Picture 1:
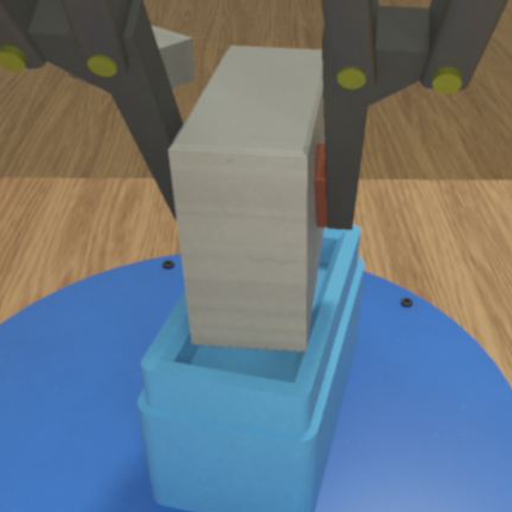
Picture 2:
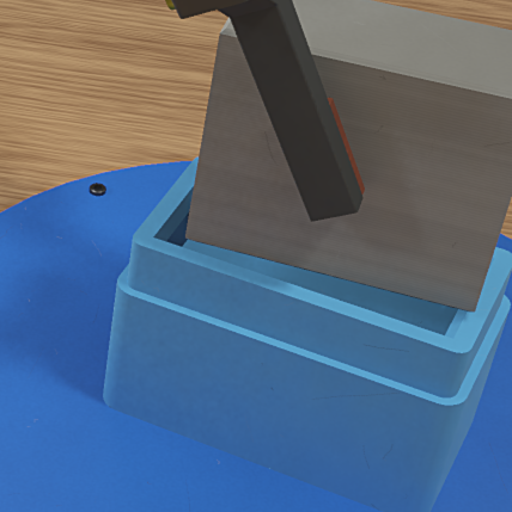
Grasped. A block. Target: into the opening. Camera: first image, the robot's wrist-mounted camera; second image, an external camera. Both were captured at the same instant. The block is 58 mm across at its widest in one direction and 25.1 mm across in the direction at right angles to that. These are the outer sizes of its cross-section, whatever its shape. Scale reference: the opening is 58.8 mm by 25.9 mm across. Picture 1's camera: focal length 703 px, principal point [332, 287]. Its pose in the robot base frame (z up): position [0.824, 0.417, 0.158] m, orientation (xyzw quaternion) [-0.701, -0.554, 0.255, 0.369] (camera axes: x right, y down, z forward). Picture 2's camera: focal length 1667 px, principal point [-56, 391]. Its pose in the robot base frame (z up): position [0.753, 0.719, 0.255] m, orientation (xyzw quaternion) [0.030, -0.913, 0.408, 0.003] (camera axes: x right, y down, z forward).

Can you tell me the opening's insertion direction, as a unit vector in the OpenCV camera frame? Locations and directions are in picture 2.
[-0.03, 0.74, 0.67]
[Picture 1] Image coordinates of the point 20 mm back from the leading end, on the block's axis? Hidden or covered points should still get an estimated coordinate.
[265, 204]
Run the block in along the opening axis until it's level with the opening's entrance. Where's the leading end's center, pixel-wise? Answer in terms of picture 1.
[267, 280]
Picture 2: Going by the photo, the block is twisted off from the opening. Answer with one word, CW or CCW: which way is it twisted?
CCW
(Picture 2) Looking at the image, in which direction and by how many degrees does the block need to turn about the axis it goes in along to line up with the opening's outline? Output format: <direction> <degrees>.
clockwise 7
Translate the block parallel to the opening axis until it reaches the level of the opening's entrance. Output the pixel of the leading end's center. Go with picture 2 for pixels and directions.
[336, 251]
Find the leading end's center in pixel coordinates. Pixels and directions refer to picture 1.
[267, 274]
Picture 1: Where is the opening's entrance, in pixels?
[265, 286]
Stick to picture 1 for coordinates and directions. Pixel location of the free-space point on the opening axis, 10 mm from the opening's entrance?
[265, 253]
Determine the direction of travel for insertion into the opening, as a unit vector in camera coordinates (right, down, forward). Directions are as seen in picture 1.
[-0.05, 0.80, 0.60]
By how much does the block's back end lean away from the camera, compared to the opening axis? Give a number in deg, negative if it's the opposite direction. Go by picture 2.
1
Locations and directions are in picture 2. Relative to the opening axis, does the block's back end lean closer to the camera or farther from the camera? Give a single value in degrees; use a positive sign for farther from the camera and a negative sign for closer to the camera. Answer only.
1
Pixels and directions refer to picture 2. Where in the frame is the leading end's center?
[338, 244]
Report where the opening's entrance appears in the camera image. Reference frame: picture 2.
[323, 247]
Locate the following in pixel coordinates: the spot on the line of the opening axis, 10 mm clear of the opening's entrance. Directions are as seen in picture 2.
[332, 207]
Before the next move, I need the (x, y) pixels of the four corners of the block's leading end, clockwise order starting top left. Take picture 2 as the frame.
[218, 182], [486, 248], [469, 312], [189, 240]
